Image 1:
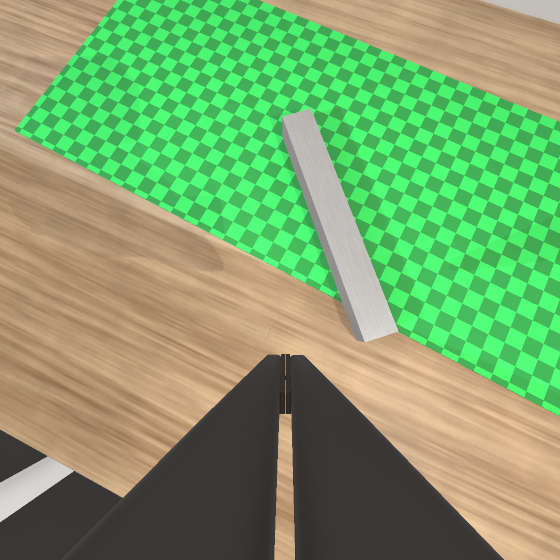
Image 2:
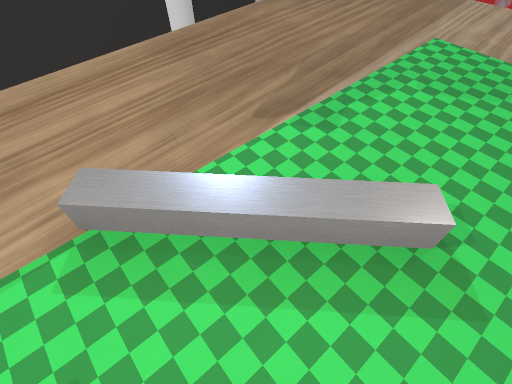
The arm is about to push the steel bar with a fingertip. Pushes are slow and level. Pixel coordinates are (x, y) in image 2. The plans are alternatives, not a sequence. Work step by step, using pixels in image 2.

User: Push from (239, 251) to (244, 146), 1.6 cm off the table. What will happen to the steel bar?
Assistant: Center of mass: (252, 207)
Looking along the push, its line passes 0.6 cm left of the center of mass.
Pushing on the left turns it clockwise.
Answer: It slides, and turns clockwise by about 35° (seen from above).

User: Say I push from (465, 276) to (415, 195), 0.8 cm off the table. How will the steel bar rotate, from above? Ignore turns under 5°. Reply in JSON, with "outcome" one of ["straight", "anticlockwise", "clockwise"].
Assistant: Center of mass: (252, 207)
Looking along the push, its line passes 9.7 cm right of the center of mass.
Pushing on the right turns it counterclockwise.
Answer: {"outcome": "anticlockwise"}

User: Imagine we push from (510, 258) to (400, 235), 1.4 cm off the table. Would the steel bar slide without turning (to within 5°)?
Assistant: Center of mass: (252, 207)
The line of the push goes through the center of mass.
That leaves almost no lever to turn it.
Answer: Yes

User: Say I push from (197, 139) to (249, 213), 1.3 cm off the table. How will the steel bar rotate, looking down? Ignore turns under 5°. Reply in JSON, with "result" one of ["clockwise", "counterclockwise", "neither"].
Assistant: Center of mass: (252, 207)
Looking along the push, its line passes 0.4 cm right of the center of mass.
The fingertip meets that side 35° from head-on, so it slides along it, and the force ends up right of the center of mass.
That turns it counterclockwise.
Answer: {"result": "counterclockwise"}

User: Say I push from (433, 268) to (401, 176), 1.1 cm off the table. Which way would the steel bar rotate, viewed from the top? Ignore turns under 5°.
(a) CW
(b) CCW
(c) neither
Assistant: Center of mass: (252, 207)
Looking along the push, its line passes 8.9 cm right of the center of mass.
Pushing on the right turns it counterclockwise.
Answer: b
